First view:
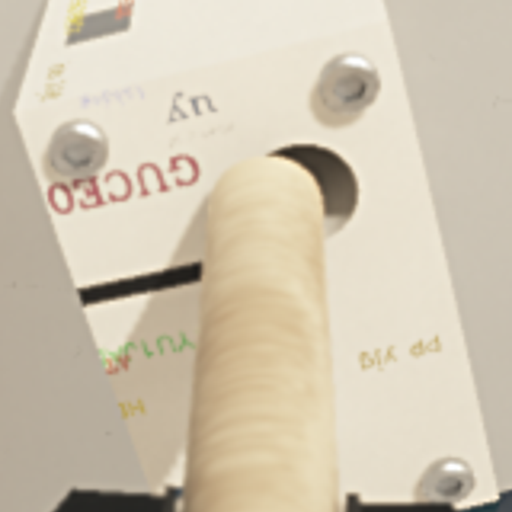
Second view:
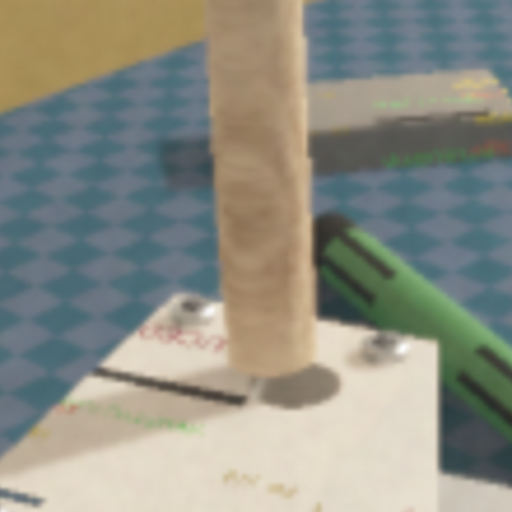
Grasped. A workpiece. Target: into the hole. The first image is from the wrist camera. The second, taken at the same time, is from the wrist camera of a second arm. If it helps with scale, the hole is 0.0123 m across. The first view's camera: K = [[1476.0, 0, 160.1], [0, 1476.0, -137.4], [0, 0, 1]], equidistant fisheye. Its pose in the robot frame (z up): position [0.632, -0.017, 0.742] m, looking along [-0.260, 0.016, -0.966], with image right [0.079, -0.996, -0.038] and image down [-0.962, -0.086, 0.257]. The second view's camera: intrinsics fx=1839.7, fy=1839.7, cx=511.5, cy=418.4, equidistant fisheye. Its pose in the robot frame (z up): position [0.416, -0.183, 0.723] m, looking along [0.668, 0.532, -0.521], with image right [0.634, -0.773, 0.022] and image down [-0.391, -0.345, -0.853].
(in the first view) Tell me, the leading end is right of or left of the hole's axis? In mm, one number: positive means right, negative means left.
-4
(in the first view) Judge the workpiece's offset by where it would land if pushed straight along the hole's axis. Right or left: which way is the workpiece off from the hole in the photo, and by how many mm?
Left, 4 mm
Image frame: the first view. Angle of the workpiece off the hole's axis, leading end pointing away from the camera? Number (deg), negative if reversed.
1
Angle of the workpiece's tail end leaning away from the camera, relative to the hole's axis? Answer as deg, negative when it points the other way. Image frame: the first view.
-1
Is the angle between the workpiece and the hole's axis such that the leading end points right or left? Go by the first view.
right
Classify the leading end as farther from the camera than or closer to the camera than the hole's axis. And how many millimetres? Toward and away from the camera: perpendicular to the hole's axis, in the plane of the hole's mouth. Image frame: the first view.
closer, 1 mm
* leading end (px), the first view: (265, 207)
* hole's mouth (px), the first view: (301, 195)
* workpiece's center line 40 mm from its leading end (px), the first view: (262, 429)
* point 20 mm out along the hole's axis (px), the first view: (312, 292)
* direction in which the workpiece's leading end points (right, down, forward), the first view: [0.07, -0.24, 0.97]
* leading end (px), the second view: (271, 355)
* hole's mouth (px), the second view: (294, 384)
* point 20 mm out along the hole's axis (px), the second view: (289, 246)
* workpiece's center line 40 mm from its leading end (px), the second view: (256, 63)
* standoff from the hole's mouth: 3 mm
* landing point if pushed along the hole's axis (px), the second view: (272, 375)
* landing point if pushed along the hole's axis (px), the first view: (264, 193)
